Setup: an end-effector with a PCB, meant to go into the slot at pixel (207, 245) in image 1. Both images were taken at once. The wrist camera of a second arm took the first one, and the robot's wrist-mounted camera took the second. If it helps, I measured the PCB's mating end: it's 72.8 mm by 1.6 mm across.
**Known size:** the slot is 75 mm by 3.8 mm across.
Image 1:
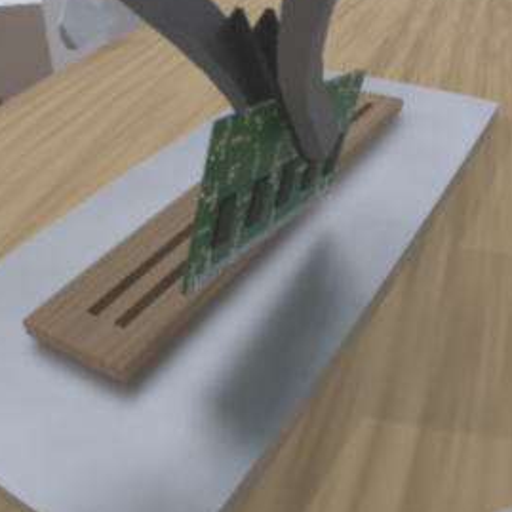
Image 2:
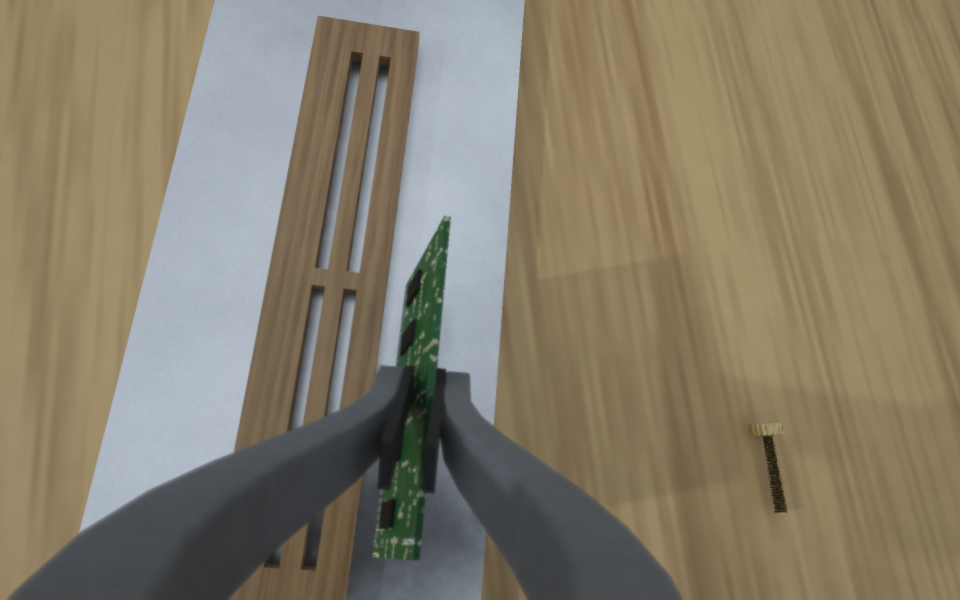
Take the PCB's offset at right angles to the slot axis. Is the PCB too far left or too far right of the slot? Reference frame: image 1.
right
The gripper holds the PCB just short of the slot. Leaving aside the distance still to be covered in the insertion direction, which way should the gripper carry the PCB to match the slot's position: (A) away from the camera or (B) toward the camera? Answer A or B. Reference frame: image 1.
A
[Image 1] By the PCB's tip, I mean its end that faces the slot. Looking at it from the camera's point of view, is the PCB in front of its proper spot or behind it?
front
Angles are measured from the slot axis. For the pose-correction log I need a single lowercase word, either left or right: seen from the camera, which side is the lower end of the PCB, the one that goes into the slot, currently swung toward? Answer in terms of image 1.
left
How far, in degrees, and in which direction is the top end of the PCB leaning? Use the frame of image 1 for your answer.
15° to the right
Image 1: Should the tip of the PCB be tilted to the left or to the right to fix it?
The tip should be tilted to the right.
